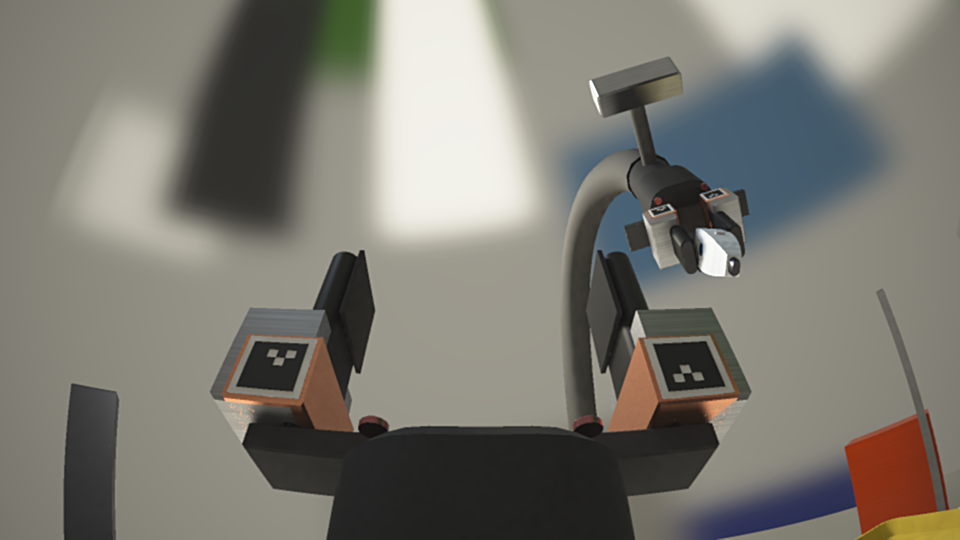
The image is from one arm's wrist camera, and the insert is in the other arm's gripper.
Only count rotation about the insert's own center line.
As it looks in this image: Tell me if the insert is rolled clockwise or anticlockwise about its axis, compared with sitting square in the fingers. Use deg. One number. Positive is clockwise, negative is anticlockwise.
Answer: 19
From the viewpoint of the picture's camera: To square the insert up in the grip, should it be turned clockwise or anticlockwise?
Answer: anticlockwise
